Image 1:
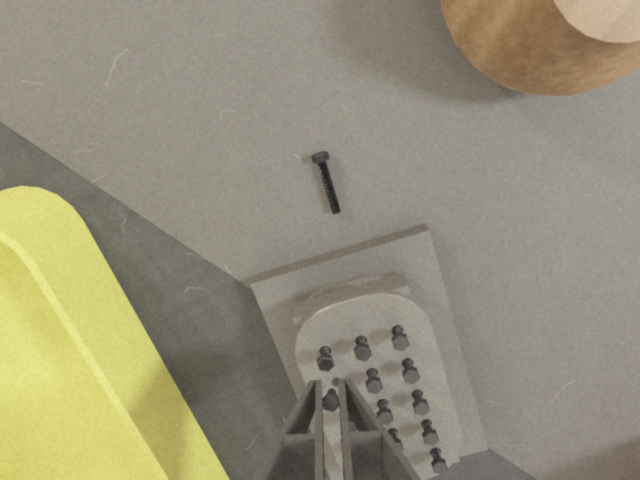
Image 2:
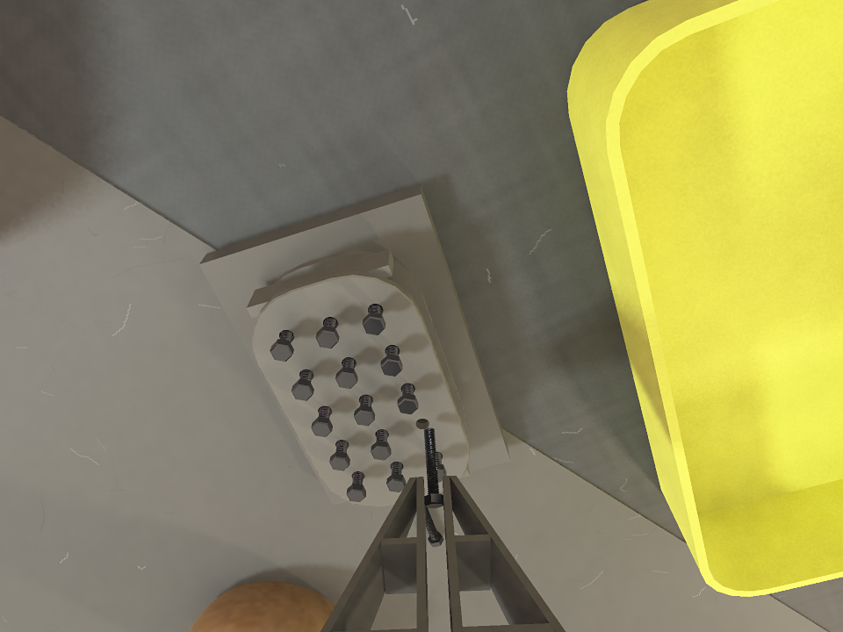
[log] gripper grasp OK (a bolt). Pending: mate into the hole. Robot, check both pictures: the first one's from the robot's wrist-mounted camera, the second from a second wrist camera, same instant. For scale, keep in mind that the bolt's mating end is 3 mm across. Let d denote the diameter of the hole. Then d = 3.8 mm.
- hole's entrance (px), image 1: (336,382)
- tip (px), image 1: (331,392)
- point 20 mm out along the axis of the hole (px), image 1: (339,425)
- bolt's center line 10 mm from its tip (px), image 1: (331,397)
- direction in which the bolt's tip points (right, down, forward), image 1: [0.04, 0.14, 0.99]
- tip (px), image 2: (429,429)
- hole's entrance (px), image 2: (422,423)
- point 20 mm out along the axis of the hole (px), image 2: (423,477)
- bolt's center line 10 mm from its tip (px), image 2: (431,466)
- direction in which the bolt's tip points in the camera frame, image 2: [-0.06, -0.86, 0.51]
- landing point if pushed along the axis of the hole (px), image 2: (428,420)
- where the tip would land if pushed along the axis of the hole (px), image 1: (331,385)
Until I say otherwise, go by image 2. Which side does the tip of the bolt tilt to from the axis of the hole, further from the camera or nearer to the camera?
nearer
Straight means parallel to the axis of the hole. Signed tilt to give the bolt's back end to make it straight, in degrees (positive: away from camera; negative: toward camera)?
-29°
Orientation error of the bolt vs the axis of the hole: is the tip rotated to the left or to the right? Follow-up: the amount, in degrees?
left, 2°
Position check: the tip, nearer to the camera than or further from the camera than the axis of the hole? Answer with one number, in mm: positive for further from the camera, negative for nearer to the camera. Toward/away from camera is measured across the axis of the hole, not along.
-1
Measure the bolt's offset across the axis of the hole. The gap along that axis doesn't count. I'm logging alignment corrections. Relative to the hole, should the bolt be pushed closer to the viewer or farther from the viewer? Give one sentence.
It should be pushed farther from the viewer.
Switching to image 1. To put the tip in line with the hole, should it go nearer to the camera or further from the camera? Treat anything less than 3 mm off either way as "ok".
ok
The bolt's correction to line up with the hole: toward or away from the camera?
Toward
